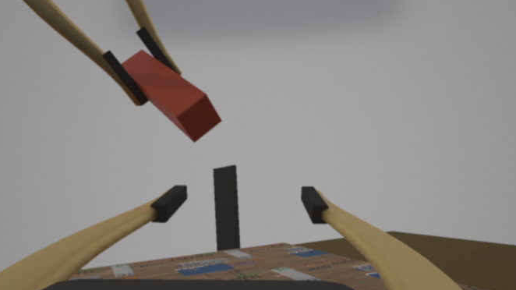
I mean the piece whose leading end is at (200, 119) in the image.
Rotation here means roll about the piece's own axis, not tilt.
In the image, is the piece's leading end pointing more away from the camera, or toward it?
toward
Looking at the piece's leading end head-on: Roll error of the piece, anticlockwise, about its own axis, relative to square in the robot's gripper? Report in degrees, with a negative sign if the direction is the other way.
0.0
